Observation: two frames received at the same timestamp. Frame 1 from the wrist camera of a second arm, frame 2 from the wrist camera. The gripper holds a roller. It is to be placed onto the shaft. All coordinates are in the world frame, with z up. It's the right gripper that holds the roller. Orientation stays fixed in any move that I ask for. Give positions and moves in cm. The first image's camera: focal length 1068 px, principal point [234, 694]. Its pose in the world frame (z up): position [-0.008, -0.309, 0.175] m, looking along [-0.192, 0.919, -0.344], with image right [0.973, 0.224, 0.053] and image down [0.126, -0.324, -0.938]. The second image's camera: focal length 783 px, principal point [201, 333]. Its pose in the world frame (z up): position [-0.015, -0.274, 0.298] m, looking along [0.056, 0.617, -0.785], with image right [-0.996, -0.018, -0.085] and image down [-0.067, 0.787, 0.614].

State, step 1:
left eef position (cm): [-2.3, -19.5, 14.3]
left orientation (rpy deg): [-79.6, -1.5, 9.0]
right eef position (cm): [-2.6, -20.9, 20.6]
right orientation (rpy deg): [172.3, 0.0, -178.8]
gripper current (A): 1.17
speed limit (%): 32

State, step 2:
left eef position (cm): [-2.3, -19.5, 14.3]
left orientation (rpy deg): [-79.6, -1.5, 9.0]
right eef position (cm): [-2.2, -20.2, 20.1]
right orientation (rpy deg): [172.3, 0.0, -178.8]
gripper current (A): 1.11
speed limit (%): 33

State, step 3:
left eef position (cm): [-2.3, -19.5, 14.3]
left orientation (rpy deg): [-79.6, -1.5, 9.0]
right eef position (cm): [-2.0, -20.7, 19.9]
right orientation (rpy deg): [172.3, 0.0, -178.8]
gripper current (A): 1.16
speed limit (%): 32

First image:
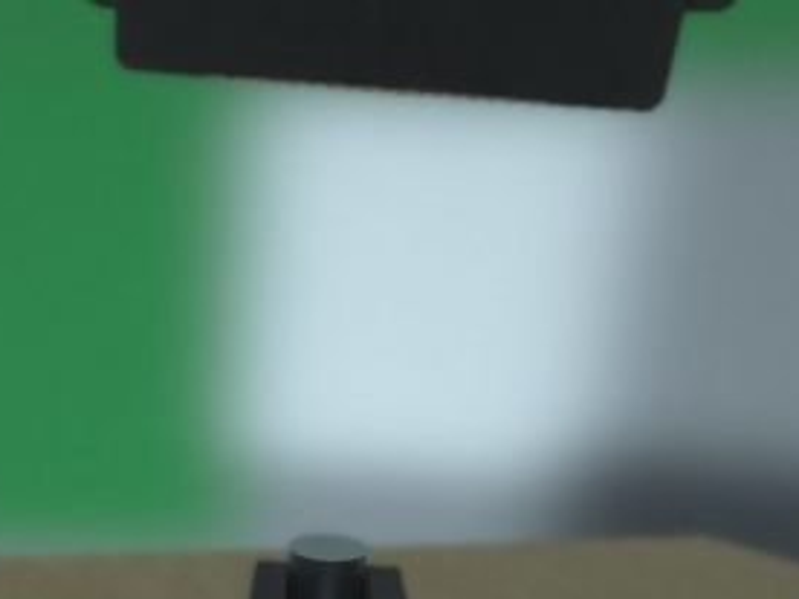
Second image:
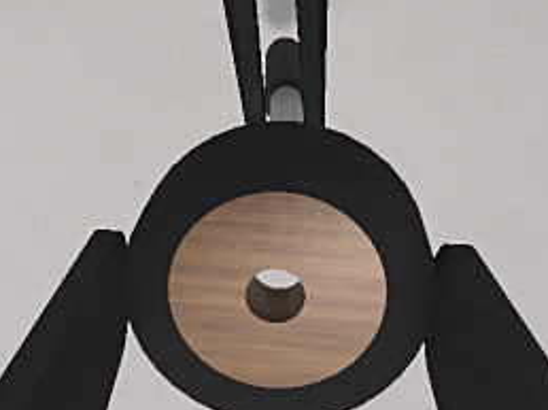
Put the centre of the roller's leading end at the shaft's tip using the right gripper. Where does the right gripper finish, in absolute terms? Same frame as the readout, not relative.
[-2.2, -20.2, 15.9]

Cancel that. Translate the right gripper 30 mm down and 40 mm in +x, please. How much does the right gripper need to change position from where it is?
[4.0, 0.0, -3.0]
